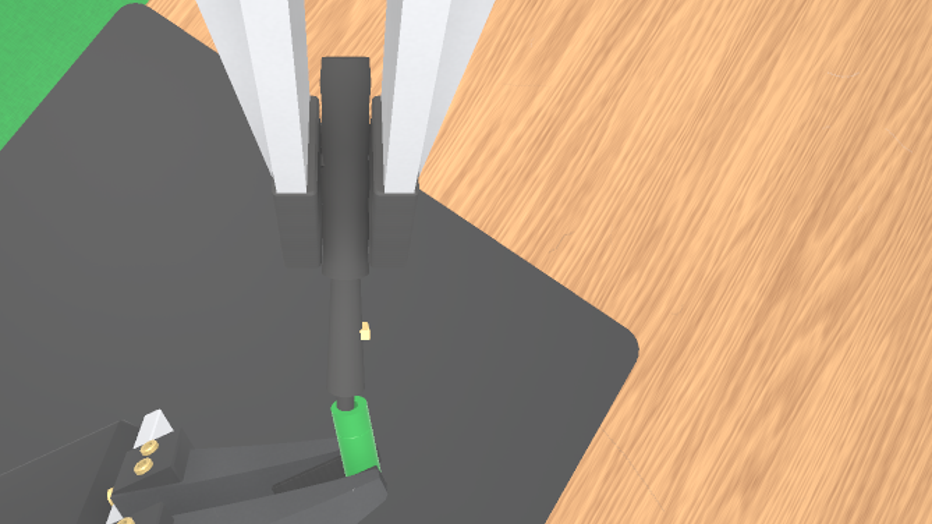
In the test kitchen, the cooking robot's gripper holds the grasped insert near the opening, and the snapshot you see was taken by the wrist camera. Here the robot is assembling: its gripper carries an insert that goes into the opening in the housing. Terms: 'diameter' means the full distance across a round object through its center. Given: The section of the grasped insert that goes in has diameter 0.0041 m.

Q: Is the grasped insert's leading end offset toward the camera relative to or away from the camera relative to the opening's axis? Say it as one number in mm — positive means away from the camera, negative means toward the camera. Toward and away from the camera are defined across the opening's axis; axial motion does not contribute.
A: -7.0
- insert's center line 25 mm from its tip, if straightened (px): [323, 303]
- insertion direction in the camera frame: [0.19, 0.94, 0.28]
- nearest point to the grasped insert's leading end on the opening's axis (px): [345, 390]
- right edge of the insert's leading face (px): [354, 406]
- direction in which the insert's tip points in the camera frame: [0.00, 0.96, 0.27]
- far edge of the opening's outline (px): [347, 400]
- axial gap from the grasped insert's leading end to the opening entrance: 4.0 mm
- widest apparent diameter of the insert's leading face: 18 px
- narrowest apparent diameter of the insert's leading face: 10 px
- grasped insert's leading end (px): [345, 406]
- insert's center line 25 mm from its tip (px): [345, 300]
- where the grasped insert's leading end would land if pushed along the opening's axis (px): [348, 422]
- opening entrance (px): [348, 405]
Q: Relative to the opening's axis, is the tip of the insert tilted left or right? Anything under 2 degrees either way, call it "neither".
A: left
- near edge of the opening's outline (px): [349, 410]
